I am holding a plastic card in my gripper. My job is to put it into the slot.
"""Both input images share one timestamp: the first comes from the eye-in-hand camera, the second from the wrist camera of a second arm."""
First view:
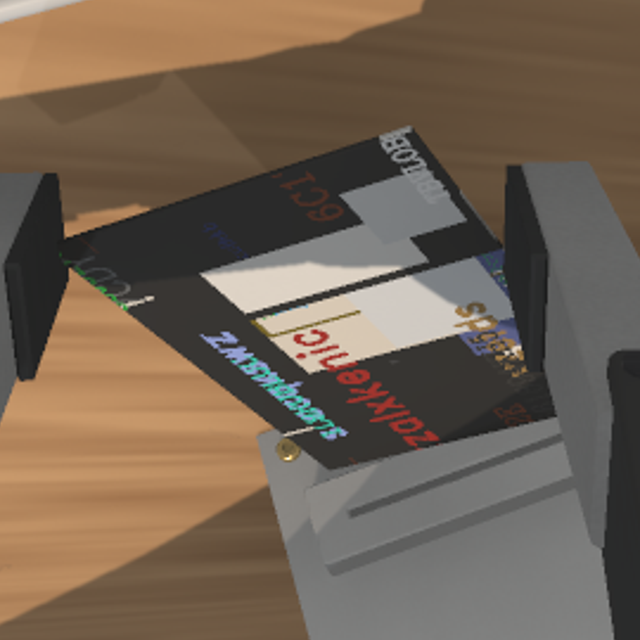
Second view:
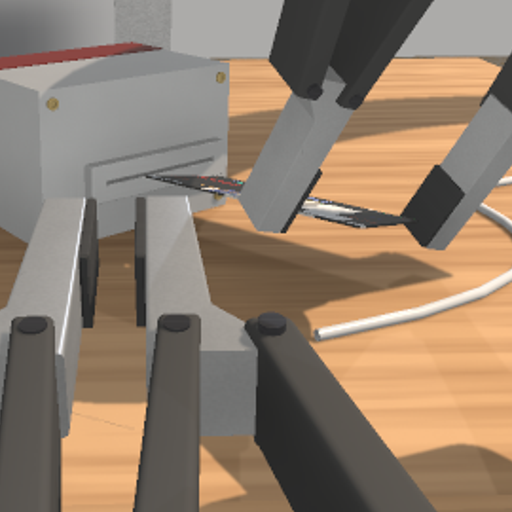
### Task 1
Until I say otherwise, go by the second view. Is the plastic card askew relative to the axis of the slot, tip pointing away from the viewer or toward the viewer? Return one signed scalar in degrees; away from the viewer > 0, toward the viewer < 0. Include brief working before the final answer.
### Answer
If it were straight, the plastic card would be seen about 43° from end-on
It's seen about 56° from end-on
Its back end leans 56 - 43 = 13° away from the viewer, so its tip points toward the viewer
So: -13

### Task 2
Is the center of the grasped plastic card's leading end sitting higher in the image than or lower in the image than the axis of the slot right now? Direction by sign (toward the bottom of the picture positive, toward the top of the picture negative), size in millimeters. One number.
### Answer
-1.1

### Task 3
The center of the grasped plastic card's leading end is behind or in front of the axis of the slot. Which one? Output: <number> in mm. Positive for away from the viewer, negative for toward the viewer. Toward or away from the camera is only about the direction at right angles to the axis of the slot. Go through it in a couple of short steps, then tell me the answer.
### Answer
The second view: tip at [185, 176], slot at [162, 170]
The first view: tip at [469, 435], slot at [492, 460]
Let g be the gap along the axis, d the offset away from the second view's camera, and s the offset downward in the second view
s ≈ -1.1 mm
In the second view it looks 9.2 mm out along the axis: 0.66 g + 0.75 d = 9.2
In the first view it looks -2.7 mm across the axis (right is positive): -0.93 d + 0.36 s = -2.7
Solving: g = 11.1 mm, d = 2.5 mm
So: +2.5

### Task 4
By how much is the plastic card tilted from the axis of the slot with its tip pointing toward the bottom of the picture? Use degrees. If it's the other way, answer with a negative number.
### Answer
+6

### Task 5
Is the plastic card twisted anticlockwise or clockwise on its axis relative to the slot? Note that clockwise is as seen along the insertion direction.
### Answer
Clockwise

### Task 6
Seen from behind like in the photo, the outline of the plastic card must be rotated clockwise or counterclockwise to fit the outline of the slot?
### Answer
counterclockwise

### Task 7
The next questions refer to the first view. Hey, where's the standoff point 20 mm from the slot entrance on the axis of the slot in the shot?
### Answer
[476, 406]

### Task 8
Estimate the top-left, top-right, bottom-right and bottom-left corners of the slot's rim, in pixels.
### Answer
[352, 507], [629, 406], [632, 413], [355, 514]

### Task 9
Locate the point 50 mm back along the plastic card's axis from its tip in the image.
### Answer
[341, 310]

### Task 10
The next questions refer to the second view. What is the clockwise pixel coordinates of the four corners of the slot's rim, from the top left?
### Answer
[109, 181], [211, 158], [211, 161], [109, 184]

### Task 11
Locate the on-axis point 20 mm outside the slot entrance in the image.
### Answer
[194, 183]

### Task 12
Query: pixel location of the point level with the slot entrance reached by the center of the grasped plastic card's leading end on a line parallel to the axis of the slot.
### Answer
[167, 170]

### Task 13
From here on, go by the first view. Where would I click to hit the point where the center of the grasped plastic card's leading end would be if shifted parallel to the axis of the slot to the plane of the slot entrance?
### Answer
[478, 464]

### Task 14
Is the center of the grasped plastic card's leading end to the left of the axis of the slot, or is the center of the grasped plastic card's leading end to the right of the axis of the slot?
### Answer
Left

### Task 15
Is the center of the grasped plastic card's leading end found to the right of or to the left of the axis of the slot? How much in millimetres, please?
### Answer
Left, 2.7 mm
